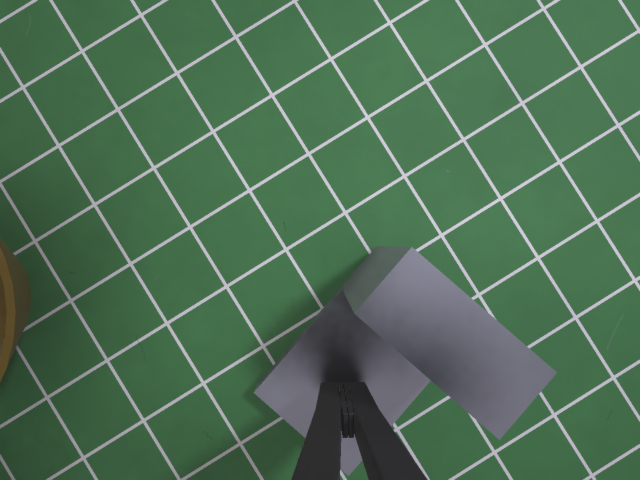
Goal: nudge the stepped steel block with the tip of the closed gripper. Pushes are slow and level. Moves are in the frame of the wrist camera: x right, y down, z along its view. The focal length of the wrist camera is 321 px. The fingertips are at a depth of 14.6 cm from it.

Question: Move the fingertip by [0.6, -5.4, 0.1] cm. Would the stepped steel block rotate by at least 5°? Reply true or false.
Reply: true
